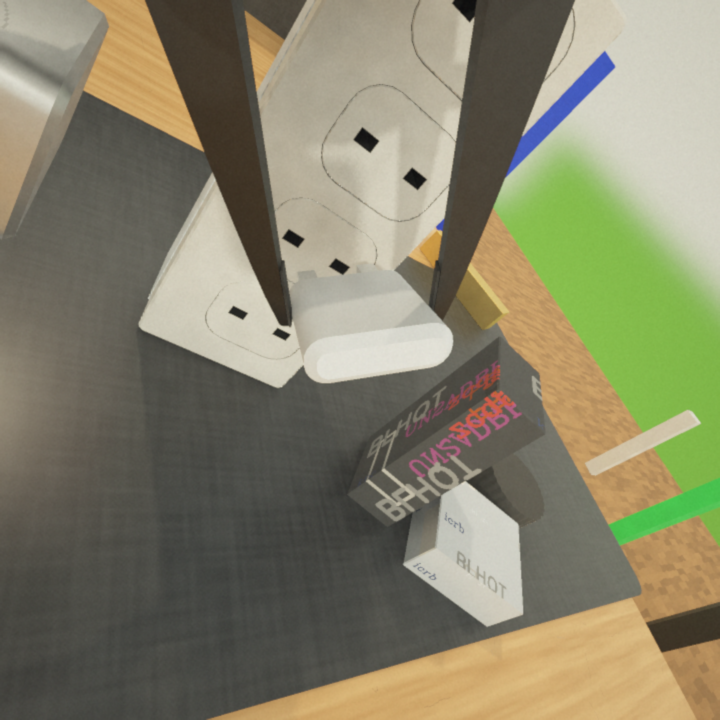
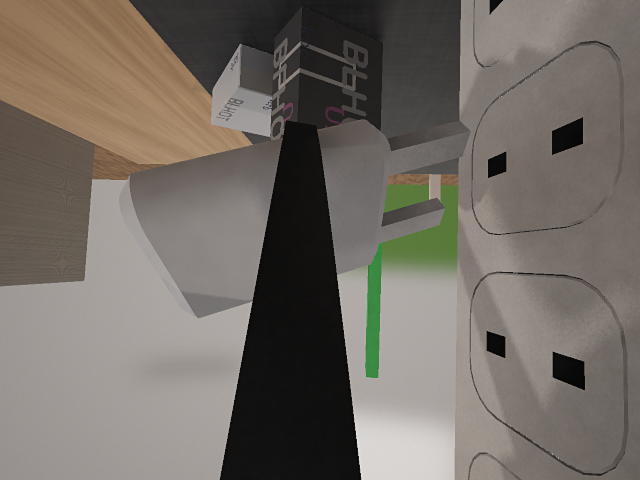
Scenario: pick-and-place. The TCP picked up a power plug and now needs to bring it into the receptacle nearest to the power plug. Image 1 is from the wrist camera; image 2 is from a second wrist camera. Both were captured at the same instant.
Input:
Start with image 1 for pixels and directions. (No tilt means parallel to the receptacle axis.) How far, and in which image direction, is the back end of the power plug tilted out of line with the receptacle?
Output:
9.3° to the right
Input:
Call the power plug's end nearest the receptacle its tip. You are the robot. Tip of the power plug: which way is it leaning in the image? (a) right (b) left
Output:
b
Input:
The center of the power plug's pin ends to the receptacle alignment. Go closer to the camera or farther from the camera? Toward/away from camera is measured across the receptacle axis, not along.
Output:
farther
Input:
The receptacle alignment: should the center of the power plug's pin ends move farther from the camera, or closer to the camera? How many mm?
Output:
farther, 2 mm
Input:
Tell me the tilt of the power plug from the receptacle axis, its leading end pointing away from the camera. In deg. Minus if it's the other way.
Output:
16.4
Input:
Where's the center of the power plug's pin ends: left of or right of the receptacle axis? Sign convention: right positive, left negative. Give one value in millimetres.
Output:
7
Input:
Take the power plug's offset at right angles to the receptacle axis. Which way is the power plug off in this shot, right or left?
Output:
It's off to the right.
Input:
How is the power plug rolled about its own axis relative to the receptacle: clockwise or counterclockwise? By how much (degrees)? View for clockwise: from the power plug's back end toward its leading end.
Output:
counterclockwise, 37.8°
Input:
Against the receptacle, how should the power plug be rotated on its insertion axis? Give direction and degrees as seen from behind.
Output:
Clockwise 37.8°
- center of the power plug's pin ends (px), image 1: (335, 272)
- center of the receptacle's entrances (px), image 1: (317, 253)
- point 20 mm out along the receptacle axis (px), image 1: (316, 283)
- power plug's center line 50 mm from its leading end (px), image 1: (367, 329)
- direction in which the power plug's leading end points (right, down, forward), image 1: [-0.22, -0.48, 0.85]
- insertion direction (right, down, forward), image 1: [-0.05, -0.71, 0.70]
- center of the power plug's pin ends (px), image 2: (450, 178)
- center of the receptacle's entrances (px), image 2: (527, 152)
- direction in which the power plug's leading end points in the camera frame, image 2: [0.94, -0.28, 0.19]
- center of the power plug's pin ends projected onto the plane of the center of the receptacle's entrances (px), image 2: (513, 183)
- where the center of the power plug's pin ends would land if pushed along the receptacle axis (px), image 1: (335, 248)
